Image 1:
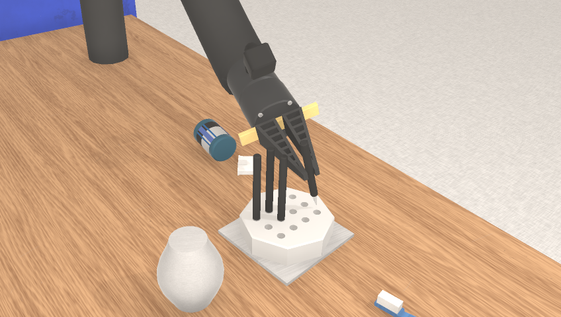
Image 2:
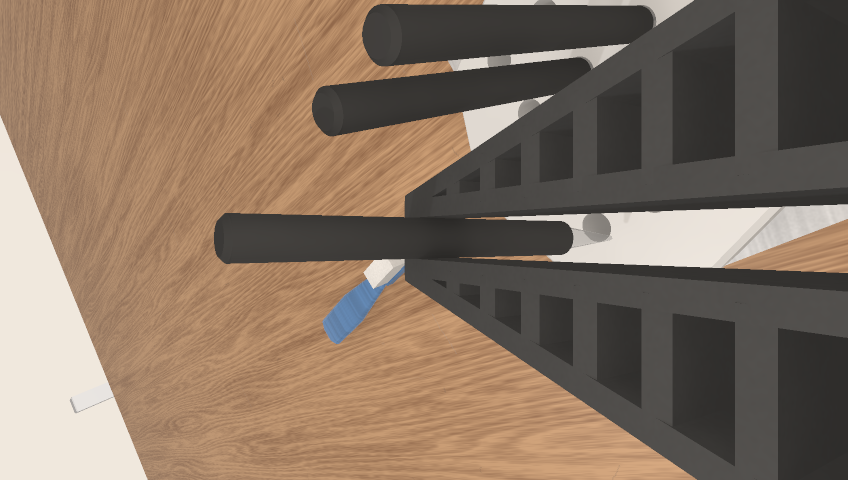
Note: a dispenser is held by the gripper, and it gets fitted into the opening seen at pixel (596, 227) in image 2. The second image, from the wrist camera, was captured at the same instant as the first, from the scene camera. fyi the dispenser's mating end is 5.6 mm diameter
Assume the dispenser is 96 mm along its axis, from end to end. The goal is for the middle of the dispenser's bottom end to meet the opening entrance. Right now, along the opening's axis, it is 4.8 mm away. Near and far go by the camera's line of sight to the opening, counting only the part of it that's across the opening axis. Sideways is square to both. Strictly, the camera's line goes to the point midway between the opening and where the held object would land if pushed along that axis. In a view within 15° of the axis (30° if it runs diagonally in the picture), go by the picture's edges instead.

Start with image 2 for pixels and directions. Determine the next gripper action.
Swing the dispenser's back end 18° down in the image, pivoting on its tip. Move the dispenser 4 mm up in the image and 5 mm away from the camera. Then push it straight in.
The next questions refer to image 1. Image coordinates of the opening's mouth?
(316, 212)
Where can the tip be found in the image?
(316, 204)
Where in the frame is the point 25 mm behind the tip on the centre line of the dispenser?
(313, 189)
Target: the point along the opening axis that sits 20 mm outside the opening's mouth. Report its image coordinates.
(318, 197)
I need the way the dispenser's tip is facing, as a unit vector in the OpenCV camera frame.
[0.17, 0.68, 0.72]
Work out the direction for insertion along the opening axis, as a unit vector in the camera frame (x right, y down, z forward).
[-0.03, 0.84, 0.55]
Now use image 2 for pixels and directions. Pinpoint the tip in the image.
(610, 237)
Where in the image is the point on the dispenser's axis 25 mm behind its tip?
(540, 238)
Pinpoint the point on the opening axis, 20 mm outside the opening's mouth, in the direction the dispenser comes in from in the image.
(555, 248)
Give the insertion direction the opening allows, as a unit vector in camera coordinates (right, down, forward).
[0.71, -0.27, 0.65]
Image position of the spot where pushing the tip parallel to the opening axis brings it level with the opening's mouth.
(619, 232)
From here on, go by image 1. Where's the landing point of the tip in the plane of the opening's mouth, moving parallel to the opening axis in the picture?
(316, 208)
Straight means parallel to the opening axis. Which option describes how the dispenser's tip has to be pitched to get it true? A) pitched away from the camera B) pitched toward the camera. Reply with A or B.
B
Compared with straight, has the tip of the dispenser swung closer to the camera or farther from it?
farther
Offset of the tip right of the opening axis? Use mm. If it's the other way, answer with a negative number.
-1
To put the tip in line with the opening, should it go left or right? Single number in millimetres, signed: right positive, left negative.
1
